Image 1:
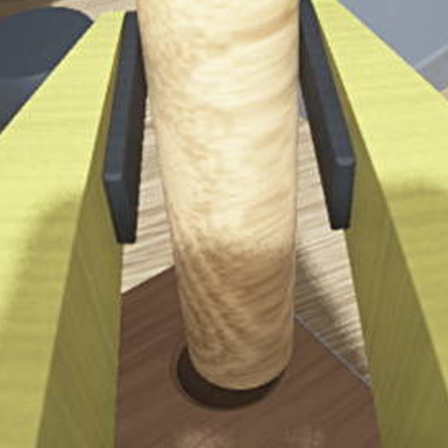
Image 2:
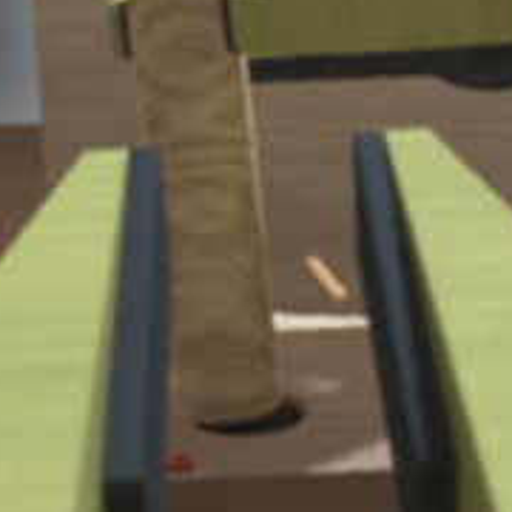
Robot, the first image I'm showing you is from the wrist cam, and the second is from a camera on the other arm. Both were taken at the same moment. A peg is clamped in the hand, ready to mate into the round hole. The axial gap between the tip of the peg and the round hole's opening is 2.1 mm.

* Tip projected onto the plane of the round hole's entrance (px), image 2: (228, 414)
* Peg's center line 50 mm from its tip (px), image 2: (199, 150)
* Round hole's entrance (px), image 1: (227, 361)
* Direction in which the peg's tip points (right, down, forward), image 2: [0.11, 0.99, 0.10]
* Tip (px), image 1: (240, 345)

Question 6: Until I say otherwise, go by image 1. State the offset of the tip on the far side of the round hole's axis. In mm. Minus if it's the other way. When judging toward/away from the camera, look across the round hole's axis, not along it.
2.0
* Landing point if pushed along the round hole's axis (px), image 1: (241, 350)
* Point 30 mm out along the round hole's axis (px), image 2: (239, 262)
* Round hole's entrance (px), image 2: (248, 412)
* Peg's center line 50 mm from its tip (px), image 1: (229, 176)
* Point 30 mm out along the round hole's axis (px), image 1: (209, 277)
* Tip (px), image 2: (227, 403)

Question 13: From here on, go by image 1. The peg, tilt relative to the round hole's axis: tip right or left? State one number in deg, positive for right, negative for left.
-3

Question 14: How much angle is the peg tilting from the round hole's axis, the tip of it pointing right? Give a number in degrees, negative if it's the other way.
-3
